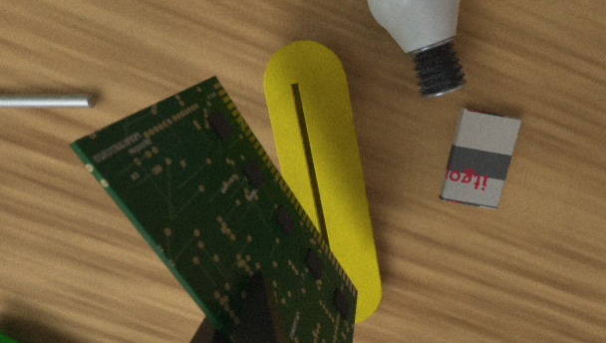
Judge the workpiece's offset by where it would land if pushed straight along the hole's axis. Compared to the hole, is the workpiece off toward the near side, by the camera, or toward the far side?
Toward the near side, 6 mm.
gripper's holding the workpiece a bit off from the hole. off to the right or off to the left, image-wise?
to the left
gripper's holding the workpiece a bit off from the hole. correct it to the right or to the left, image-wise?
to the right
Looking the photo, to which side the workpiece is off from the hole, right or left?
Left
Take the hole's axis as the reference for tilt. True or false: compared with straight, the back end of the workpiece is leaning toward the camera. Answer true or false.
false
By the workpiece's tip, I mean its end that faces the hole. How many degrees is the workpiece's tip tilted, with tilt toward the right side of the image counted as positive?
9.8°
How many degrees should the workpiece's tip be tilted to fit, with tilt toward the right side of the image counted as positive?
-9.8°
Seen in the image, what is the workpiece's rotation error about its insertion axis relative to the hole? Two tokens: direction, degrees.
anticlockwise 19.6
